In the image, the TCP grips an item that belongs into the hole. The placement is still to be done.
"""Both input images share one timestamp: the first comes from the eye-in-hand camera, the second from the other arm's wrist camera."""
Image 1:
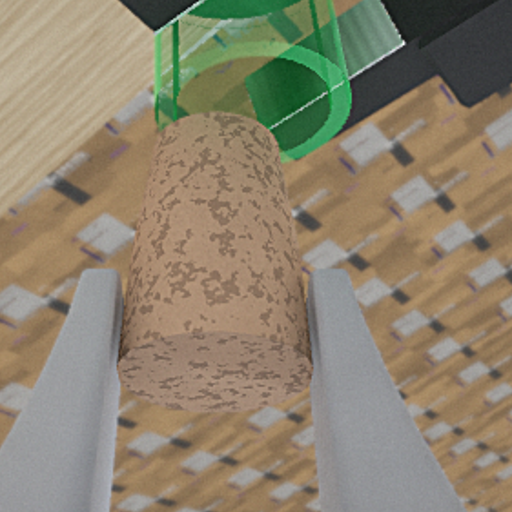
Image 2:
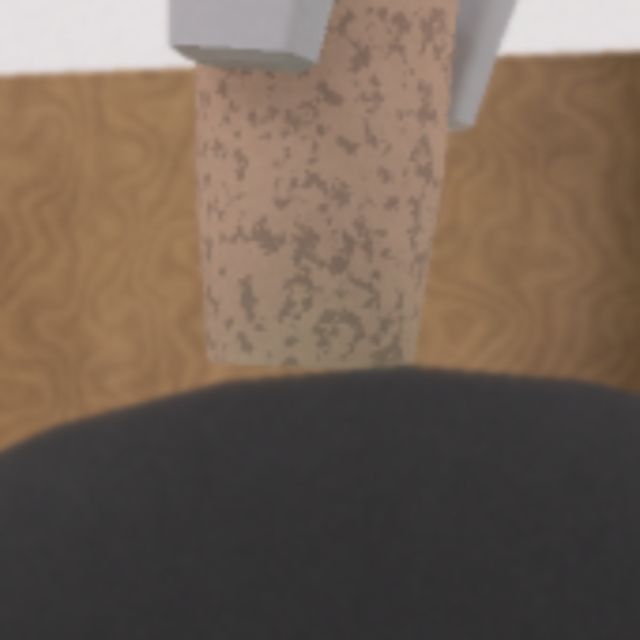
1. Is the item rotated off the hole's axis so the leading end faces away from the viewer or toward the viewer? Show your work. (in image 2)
If it were straight, the item would be seen about 87° from end-on
It's seen about 89° from end-on
Its back end leans 89 - 87 = 2° away from the viewer, so its leading end points toward the viewer
Answer: toward

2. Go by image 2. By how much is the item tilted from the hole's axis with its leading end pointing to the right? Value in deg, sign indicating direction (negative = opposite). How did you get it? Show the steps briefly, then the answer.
Leading end at (309, 366)
30 mm back along its center line: (322, 77)
If it were straight, that would be at (309, 74)
The difference has a component of 13.4 px to the right
At about 9.68 px/mm, that's 13.4 / 9.68 = 1.4 mm
Its back end leans asin(1.4 / 30) = 3° that way, so its leading end points to the left
Answer: -3

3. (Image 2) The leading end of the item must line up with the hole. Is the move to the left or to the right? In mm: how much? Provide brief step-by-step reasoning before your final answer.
Leading end at (309, 366), hole at (331, 405)
Gap along the axis ≈ 3.3 mm
Pushed straight in, it lands at (309, 398)
Its miss has a component of 22.2 px to the left
Scale that way ≈ 10.14 px/mm
Offset = 22.2 / 10.14 = 2.2 mm
Answer: right, 2.2 mm

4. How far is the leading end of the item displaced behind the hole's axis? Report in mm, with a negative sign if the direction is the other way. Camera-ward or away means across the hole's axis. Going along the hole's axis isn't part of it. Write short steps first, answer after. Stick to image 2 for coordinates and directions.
Image 2: leading end at (309, 366), hole at (331, 405)
Image 1: leading end at (216, 152), hole at (253, 110)
Let g be the gap along the axis, d the offset away from image 2's camera, and s the offset to the right in image 2
s ≈ -2.2 mm
In image 2 it looks 4.0 mm out along the axis: 1.0 g + 0.09 d = 4.0
In image 1 it looks -6.8 mm across the axis (right is positive): -0.89 d - 0.46 s = -6.8
Solving: g = 3.2 mm, d = 8.8 mm
Answer: +8.8
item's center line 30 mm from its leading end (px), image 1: (215, 315)
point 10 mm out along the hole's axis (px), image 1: (257, 159)
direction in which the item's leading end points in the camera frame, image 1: [0.01, -0.76, 0.65]
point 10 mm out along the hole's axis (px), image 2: (331, 300)
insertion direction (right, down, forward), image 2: [0.00, 1.00, -0.01]
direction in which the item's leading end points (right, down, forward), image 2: [-0.05, 1.00, -0.04]
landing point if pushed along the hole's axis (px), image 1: (215, 137)

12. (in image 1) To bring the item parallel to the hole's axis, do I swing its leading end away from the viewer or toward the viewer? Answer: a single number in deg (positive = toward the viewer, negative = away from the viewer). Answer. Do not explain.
+1

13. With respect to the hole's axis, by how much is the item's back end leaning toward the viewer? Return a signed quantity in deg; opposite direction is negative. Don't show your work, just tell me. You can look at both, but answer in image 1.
+1
